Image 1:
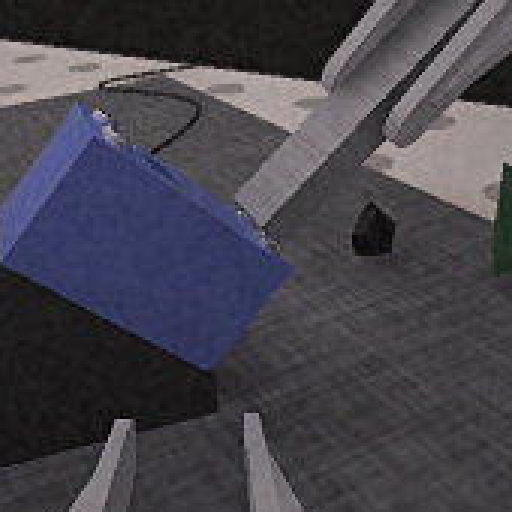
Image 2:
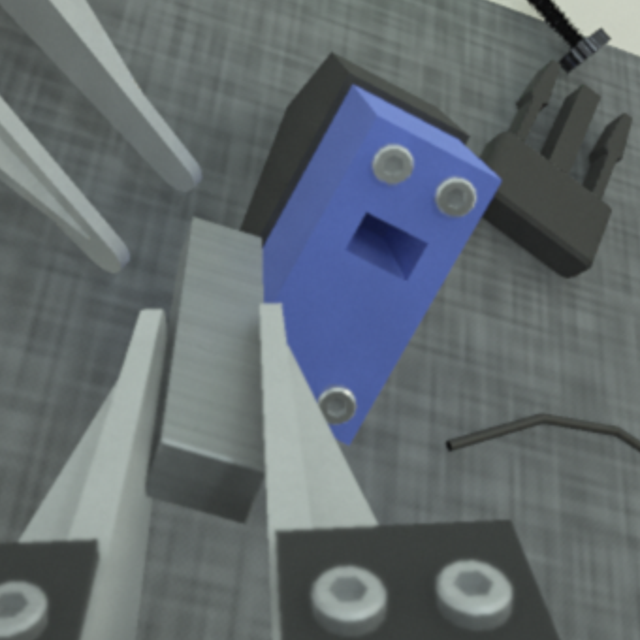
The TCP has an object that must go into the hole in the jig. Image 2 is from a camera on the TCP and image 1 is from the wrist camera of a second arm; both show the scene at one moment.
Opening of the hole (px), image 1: (159, 168)
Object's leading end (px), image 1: (256, 222)
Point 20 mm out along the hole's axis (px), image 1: (223, 83)
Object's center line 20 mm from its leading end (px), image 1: (339, 134)
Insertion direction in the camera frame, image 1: [-0.61, 0.77, 0.17]
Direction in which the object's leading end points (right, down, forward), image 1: [-0.68, 0.72, 0.10]
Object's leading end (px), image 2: (220, 246)
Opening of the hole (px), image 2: (386, 246)
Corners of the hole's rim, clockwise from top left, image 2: (366, 211), (428, 243), (406, 281), (344, 250)
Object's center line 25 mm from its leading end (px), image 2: (214, 331)
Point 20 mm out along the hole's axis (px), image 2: (411, 295)
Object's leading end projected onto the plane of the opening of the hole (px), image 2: (220, 235)
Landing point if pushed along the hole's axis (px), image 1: (237, 245)
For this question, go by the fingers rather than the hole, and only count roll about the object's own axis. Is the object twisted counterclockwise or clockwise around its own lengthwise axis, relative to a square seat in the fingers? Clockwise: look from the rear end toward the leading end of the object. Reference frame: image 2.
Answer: Clockwise
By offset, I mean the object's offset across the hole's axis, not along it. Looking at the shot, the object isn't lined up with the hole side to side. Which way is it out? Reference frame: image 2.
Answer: Left
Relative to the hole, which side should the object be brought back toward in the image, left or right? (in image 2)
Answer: Right
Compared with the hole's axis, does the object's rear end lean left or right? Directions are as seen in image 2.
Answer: Left
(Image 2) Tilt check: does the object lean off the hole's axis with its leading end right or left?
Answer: Right
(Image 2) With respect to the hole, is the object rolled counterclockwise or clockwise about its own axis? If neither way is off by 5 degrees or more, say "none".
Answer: Counterclockwise
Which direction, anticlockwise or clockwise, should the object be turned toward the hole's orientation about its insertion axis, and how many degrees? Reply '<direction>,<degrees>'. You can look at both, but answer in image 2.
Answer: clockwise,10
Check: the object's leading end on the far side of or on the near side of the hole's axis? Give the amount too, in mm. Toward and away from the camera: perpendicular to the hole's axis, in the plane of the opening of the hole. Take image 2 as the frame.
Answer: 8.6 mm to the near side
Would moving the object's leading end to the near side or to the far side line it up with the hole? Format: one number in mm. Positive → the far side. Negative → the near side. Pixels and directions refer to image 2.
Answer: 8.6
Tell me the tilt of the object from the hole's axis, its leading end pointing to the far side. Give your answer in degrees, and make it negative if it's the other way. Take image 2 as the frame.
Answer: -5
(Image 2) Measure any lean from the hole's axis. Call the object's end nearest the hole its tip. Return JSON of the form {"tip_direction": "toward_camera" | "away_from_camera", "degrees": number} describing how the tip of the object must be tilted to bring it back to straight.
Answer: {"tip_direction": "away_from_camera", "degrees": 5}
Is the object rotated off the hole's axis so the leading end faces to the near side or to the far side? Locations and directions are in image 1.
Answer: Near side
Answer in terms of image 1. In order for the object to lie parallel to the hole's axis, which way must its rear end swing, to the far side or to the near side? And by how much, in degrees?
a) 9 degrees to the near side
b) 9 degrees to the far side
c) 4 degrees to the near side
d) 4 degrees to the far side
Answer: c
